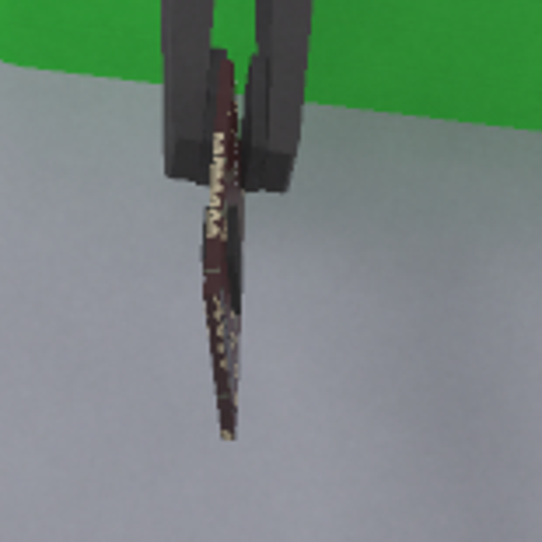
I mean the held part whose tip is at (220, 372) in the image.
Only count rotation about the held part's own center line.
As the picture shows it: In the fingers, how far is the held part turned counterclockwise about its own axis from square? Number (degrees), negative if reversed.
13.1
